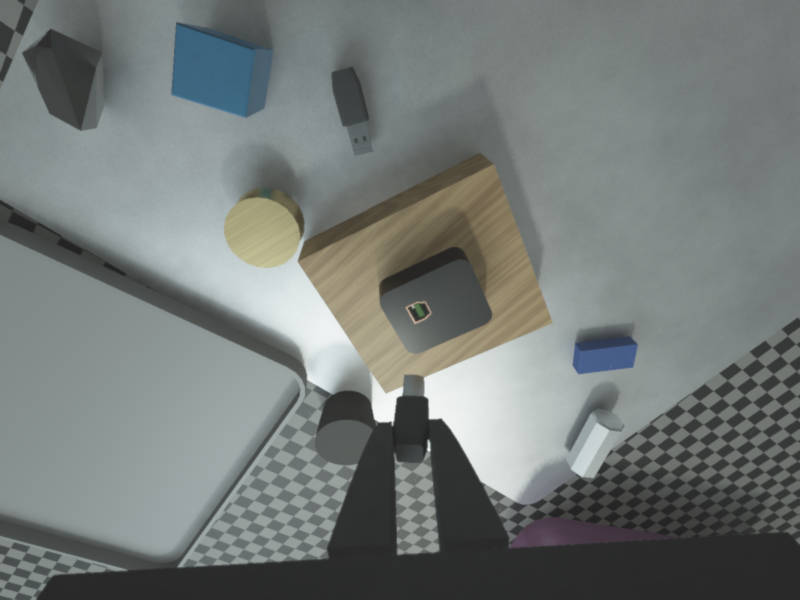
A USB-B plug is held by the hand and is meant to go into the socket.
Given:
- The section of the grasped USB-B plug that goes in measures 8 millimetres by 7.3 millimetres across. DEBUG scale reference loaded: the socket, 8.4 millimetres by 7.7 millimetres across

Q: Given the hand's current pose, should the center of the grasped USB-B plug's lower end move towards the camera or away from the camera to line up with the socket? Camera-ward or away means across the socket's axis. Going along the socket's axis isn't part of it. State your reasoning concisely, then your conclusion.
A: Leading end at (414, 382), socket at (419, 311)
Gap along the axis ≈ 34.6 mm
Pushed straight in, it lands at (407, 330)
Its miss has a component of 17.0 px away from the camera
Scale that way ≈ 1.99 px/mm
Offset = 17.0 / 1.99 = 8.5 mm
So: Towards
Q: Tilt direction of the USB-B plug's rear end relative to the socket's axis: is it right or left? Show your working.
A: Leading end at (414, 382)
30 mm back along its center line: (409, 449)
If it were straight, that would be at (424, 445)
The difference has a component of 15.2 px left
At about 3.27 px/mm, that's 15.2 / 3.27 = 4.6 mm
Its rear end leans asin(4.6 / 30) = 9° that way, so its leading end points right
So: Left
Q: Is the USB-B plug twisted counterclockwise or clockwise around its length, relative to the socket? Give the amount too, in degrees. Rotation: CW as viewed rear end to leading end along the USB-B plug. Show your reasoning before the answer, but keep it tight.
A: Across its leading end, its midline runs from (404, 382) to (424, 382)
Matched to the socket, that would run from (405, 385) to (423, 379)
So it's rolled about 23° clockwise
So: 23° clockwise
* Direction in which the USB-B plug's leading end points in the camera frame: [0.08, -0.53, 0.84]
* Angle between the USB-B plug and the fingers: 9°
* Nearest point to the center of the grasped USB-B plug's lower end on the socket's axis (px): (429, 360)
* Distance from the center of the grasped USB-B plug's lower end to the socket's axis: 10.9 mm
